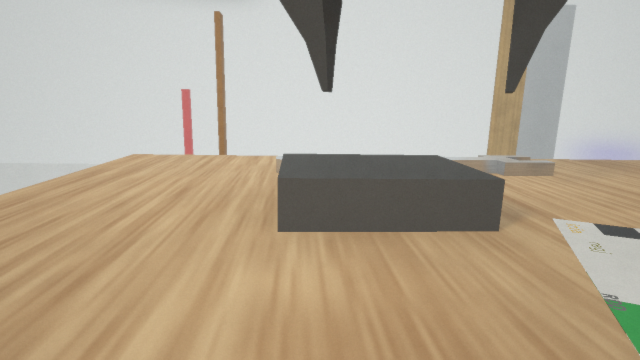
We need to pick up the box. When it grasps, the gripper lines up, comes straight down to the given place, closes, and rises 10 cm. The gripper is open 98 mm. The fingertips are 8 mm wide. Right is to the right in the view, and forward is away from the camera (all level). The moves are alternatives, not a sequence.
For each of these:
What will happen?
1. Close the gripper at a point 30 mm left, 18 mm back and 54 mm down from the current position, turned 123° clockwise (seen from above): A finger hits the box on the way in.
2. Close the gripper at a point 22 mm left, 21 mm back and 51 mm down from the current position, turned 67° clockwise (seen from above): It's held firmly, and lifts cleanly.
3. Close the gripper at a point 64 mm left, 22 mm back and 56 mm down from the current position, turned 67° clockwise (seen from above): It's held firmly, and lifts cleanly.
